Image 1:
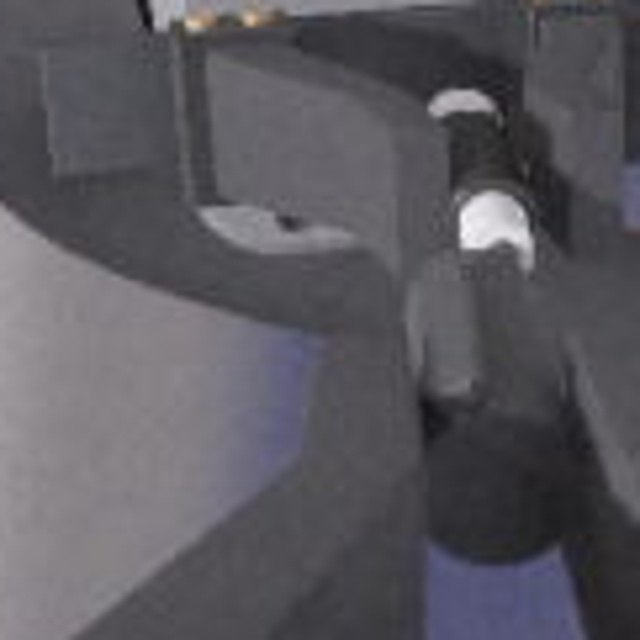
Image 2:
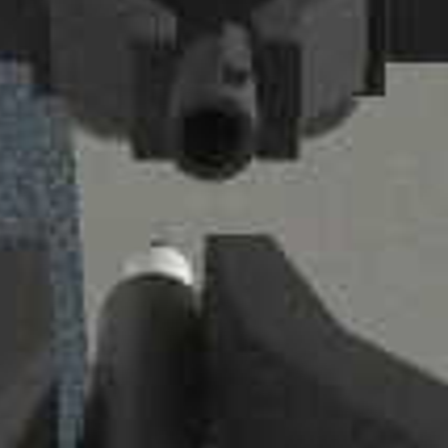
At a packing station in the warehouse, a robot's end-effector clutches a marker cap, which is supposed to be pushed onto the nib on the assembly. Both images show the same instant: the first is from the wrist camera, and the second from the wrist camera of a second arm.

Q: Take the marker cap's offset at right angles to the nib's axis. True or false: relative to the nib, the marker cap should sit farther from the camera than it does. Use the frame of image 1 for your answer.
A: True

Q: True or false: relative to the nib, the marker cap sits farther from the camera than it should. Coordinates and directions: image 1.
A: False

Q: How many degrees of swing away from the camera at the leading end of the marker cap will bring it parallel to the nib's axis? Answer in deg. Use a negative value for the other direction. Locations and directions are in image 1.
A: 0.5

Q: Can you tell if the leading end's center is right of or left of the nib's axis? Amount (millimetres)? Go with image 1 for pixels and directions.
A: Left, 4.1 mm

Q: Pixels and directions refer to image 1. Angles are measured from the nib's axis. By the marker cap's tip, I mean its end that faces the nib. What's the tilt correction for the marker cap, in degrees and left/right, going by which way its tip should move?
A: 1.8° left

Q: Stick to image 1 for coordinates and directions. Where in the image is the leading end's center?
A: (472,310)

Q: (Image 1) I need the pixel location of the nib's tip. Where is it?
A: (509,277)

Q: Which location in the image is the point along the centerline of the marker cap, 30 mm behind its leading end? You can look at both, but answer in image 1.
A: (494,463)

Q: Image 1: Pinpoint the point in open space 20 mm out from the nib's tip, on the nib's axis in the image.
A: (531,350)

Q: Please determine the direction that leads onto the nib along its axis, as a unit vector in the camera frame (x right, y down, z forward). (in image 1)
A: [0.02, -0.37, 0.93]

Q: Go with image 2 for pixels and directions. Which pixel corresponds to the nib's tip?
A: (160,250)

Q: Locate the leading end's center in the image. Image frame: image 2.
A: (211,138)

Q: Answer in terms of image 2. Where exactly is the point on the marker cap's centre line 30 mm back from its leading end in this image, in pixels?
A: (215,79)

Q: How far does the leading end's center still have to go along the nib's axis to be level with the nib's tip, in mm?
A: 23.8 mm

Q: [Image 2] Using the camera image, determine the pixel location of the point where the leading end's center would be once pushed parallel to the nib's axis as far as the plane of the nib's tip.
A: (212,205)

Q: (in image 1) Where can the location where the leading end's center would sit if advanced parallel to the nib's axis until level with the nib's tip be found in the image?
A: (453,228)
